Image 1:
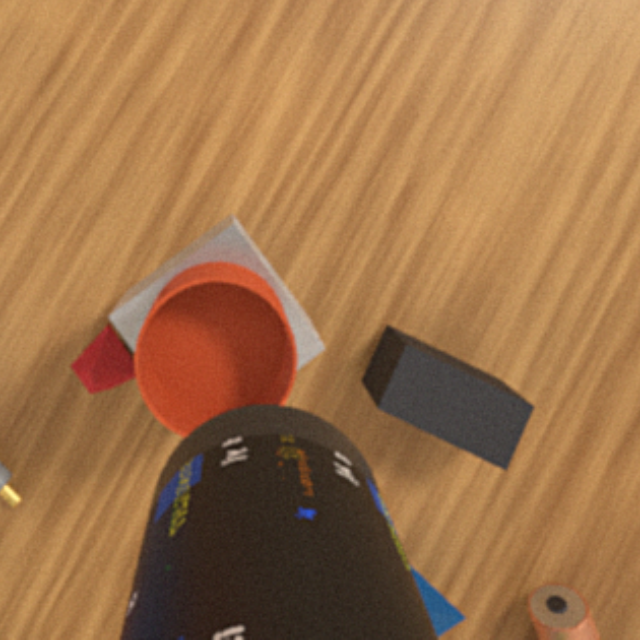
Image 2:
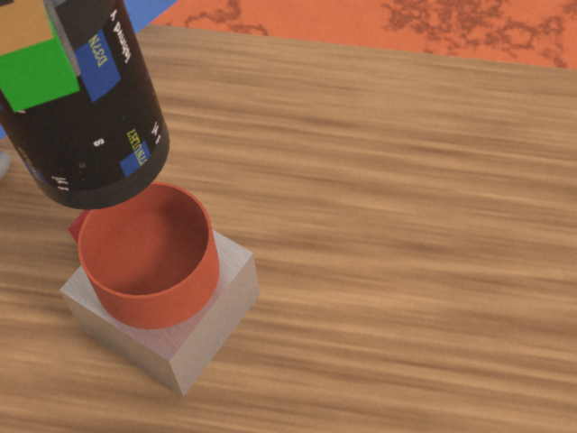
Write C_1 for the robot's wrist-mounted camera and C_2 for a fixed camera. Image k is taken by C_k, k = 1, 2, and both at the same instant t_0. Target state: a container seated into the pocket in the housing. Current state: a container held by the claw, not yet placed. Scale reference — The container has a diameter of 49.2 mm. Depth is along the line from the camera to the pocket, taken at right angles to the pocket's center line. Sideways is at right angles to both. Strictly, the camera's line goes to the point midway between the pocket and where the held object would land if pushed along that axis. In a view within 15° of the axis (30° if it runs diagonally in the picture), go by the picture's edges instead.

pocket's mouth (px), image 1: (216, 360)
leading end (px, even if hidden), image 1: (266, 513)
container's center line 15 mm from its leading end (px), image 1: (270, 568)
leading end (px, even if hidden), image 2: (101, 153)
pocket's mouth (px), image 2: (144, 237)
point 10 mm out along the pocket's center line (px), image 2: (140, 225)
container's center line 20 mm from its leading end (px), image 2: (85, 118)
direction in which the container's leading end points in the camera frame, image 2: [0.10, 0.52, 0.85]
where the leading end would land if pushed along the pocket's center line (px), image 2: (143, 262)
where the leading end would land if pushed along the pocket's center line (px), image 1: (249, 370)
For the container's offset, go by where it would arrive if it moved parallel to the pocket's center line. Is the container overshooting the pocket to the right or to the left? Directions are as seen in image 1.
right
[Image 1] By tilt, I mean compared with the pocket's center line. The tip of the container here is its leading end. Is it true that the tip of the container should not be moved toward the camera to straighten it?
Yes
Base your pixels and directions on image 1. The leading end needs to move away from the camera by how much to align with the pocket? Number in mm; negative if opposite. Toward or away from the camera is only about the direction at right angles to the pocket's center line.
-4.5
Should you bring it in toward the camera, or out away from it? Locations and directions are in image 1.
In toward the camera
